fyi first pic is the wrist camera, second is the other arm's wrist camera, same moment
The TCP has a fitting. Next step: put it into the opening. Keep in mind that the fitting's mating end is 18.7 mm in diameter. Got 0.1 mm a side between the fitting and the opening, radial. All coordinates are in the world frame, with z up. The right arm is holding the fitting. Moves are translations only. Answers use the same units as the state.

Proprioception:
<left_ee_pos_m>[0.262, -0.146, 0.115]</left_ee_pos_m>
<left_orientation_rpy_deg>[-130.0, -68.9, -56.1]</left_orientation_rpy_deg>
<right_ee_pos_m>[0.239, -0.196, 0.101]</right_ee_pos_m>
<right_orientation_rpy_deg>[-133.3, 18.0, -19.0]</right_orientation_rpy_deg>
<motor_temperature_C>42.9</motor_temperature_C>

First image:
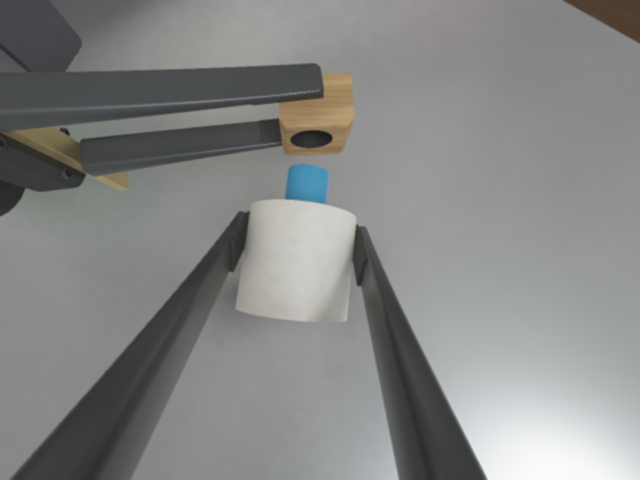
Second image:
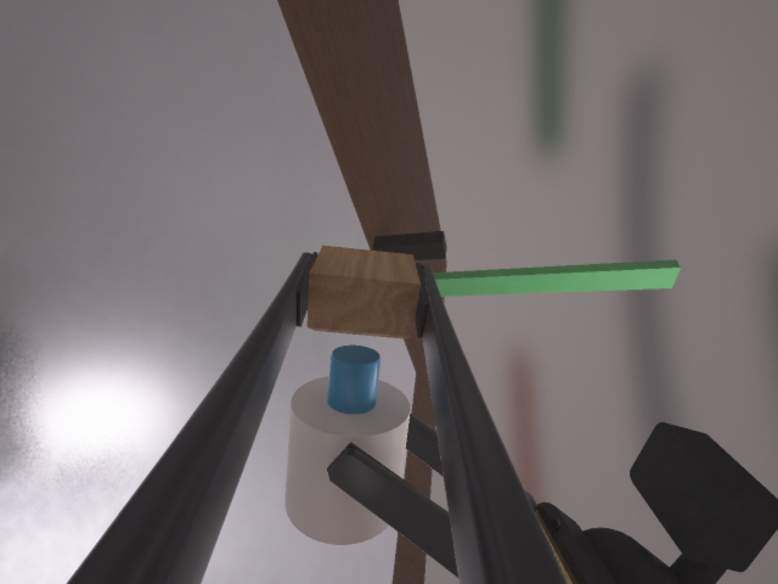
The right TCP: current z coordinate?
0.101 m
